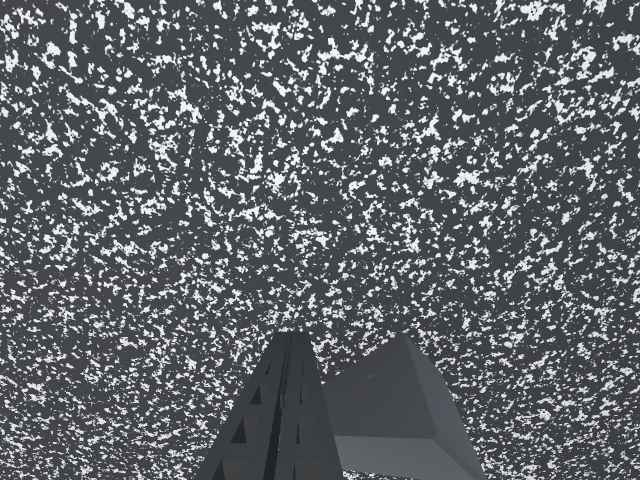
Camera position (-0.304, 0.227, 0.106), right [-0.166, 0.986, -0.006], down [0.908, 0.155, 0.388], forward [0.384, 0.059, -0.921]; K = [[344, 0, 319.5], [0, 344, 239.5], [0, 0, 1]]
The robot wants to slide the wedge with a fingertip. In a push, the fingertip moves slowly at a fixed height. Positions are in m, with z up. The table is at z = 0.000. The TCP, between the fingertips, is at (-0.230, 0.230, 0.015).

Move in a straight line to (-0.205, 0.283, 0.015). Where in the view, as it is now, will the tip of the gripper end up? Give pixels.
(426, 414)

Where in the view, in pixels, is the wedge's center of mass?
(371, 418)

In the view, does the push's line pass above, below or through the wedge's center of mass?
Above it

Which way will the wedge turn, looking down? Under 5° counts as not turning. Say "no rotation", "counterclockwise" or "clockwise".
clockwise

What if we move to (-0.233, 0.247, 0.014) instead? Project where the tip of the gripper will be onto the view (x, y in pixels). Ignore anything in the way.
(343, 336)

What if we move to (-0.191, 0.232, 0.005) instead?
(285, 403)

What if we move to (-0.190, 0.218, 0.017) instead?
(244, 424)
